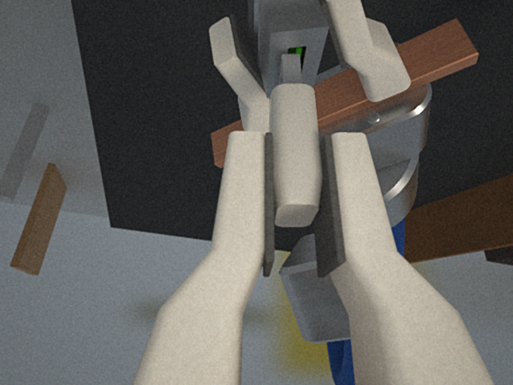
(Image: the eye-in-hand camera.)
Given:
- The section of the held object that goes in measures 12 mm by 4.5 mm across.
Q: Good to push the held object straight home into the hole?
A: No. Swing the held object's tail end 9 deg to the right and 4 deg further from the camera, pivoting on its leading end. Move the held object 1.9 mm to the right. Then guide it straight in.
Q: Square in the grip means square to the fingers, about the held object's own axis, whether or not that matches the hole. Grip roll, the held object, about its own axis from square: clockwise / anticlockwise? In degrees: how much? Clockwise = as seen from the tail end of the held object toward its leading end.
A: 0 deg
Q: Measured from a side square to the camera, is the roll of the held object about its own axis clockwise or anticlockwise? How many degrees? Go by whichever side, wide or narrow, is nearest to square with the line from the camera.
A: 8 deg clockwise
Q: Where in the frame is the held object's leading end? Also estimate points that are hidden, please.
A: (288, 72)
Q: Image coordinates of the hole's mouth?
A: (294, 66)
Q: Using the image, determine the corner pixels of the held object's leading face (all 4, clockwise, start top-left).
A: (281, 53), (299, 53), (293, 89), (278, 89)
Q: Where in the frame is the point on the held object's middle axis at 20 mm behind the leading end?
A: (291, 134)
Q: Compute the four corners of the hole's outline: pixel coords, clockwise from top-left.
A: (287, 47), (306, 45), (299, 82), (283, 85)
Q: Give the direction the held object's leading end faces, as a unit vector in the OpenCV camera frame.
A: [0.01, -0.91, 0.42]
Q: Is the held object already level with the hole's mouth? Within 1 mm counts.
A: Yes
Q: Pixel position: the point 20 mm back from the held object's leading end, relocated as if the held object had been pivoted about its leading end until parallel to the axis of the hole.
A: (305, 134)
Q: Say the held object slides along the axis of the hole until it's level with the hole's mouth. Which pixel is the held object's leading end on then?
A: (287, 70)
